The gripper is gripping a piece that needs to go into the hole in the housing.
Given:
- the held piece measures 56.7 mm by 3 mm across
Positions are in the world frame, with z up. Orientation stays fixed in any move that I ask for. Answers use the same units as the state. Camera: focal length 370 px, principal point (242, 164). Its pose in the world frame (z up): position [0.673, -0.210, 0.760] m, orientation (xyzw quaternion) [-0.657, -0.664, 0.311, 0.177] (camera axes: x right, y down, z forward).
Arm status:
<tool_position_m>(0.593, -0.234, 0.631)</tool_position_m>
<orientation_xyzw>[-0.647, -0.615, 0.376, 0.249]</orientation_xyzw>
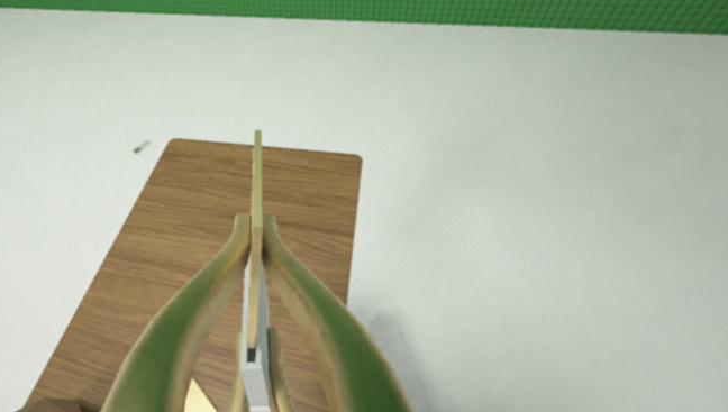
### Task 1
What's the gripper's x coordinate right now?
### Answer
0.593 m
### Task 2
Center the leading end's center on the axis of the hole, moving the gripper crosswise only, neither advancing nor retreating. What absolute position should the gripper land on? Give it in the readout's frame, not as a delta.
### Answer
(0.595, -0.234, 0.632)
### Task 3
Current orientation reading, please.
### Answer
[-0.647, -0.615, 0.376, 0.249]
